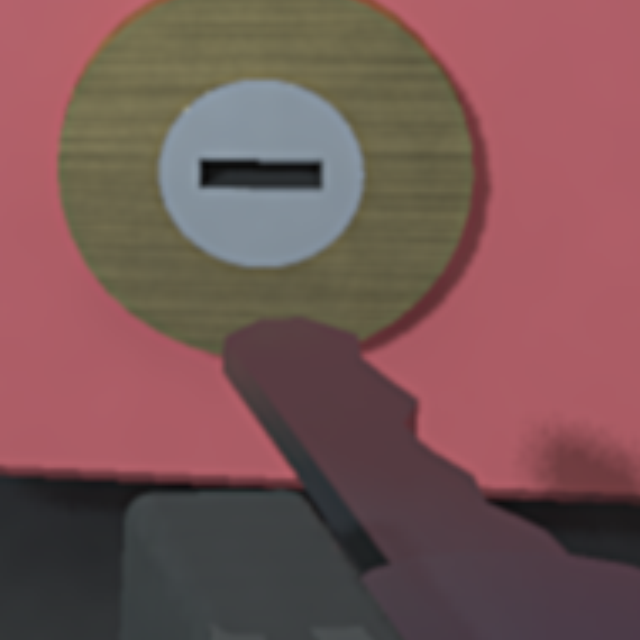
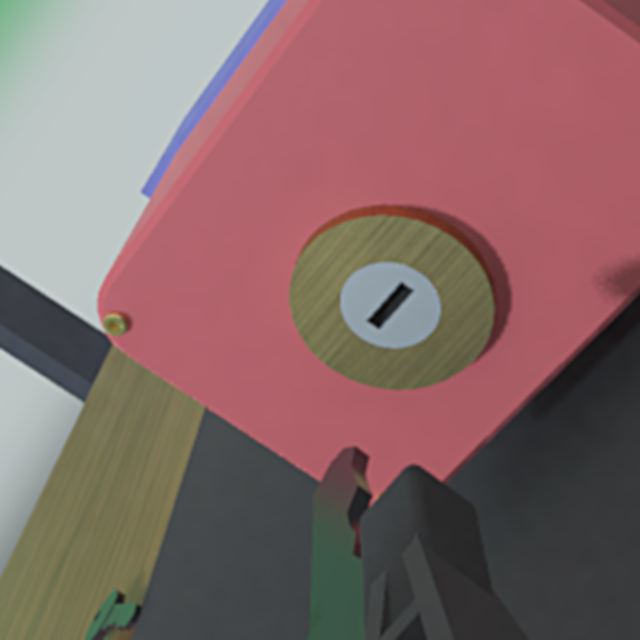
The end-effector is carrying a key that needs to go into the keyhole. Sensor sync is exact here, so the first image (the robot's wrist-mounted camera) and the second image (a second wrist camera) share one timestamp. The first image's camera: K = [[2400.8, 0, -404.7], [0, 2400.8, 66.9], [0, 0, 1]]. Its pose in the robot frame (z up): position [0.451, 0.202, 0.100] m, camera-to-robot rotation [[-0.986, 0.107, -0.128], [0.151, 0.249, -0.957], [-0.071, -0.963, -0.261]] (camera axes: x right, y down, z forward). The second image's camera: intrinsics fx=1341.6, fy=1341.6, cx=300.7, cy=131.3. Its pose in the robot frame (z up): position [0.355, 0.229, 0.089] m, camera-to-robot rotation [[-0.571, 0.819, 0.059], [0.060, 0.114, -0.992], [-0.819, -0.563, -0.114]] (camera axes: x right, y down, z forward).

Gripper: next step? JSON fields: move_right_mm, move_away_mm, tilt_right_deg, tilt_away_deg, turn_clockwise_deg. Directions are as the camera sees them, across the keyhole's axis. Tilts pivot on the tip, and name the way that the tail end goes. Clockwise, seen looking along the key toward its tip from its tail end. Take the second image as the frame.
{"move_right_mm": 1.6, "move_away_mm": 2.1, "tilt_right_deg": -6, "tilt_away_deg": 15, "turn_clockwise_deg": -3}
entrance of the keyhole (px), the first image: (260, 174)
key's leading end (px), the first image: (281, 334)
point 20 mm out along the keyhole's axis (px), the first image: (260, 267)
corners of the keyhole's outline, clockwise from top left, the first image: (198, 158), (322, 159), (322, 190), (198, 188)
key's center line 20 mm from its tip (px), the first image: (394, 474)
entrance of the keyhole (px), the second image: (390, 305)
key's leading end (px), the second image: (343, 461)
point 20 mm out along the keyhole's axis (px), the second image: (372, 388)
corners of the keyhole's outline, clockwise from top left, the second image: (401, 281), (414, 290), (379, 329), (365, 320)
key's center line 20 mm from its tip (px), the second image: (345, 547)
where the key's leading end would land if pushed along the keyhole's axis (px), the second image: (381, 291)
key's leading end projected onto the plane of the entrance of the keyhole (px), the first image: (277, 144)
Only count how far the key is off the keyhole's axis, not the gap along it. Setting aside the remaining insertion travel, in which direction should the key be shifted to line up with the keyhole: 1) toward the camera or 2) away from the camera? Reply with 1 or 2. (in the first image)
2
